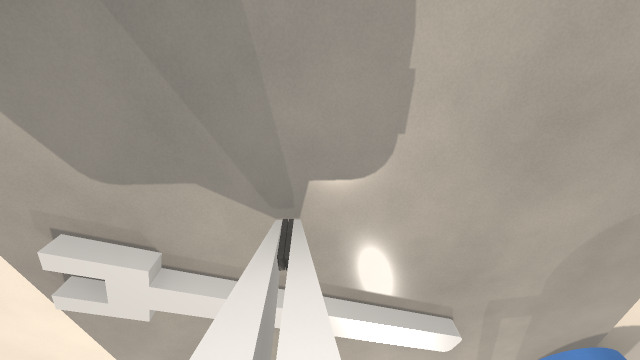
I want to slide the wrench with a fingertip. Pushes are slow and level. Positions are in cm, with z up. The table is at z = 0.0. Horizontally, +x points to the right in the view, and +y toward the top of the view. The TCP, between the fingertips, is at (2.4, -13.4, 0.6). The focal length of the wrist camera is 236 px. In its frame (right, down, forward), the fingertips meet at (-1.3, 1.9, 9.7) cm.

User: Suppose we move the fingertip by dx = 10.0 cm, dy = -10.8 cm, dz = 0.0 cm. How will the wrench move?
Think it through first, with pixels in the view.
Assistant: The push goes from (288, 224) to (454, 349).
In the view, it goes mostly right.
The center of mass is at (268, 306).
The push's line passes above the center of mass.
Pushing right, above the center of mass, turns it clockwise.
Answer: It slides, and turns clockwise by about 10° (seen from above).
